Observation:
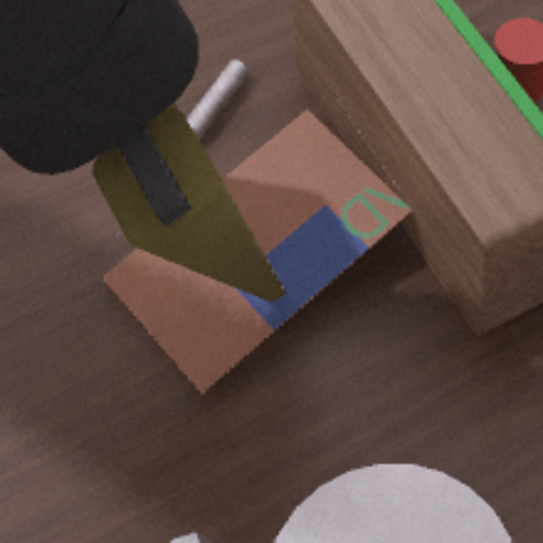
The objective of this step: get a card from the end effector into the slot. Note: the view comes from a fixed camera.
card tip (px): x=358, y=158
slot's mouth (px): x=373, y=152
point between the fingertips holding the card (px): x=246, y=240
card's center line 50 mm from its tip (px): x=240, y=258
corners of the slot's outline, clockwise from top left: x=336, y=97, x=412, y=208, x=412, y=210, x=336, y=99
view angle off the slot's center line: 73.3 deg
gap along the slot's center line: 5.5 mm
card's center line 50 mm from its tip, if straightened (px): x=220, y=221

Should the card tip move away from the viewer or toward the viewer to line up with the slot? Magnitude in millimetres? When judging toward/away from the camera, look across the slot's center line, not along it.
Unclear from this view: probably between 8.0 mm toward and 4.0 mm away. I'd look again from closer, or from another side.

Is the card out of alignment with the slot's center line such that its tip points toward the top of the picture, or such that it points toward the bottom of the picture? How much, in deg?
up, 15.2 deg

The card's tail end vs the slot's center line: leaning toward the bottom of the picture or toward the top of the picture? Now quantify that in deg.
down, 15.2 deg
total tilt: 15.4 deg
